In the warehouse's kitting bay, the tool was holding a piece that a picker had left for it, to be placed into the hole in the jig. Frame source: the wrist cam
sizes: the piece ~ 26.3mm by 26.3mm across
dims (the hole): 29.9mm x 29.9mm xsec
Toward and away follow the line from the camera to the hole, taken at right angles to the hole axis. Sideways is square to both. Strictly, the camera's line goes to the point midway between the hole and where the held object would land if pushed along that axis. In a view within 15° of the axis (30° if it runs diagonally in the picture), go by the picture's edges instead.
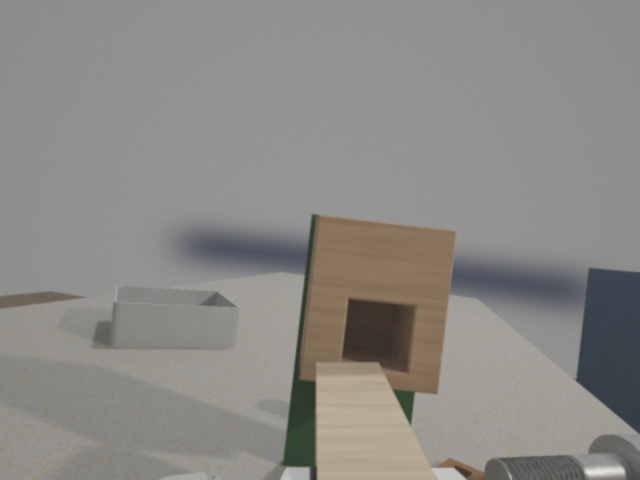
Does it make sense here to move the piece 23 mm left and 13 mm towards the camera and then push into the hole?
No. That move goes the wrong way. Twist the piece 6.0° clockwise, as seen from its rear end. Move the piece 23 mm right and 13 mm towards the camera. Then slide it straight in.
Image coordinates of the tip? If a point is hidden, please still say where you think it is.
(346, 392)
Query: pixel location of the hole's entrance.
(378, 336)
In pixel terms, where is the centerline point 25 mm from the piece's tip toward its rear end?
(351, 416)
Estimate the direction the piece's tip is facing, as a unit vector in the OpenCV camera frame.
[-0.01, -0.01, 1.00]
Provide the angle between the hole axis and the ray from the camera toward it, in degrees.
15.5
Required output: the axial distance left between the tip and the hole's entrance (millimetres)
8
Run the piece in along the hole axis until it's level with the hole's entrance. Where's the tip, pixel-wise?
(345, 386)
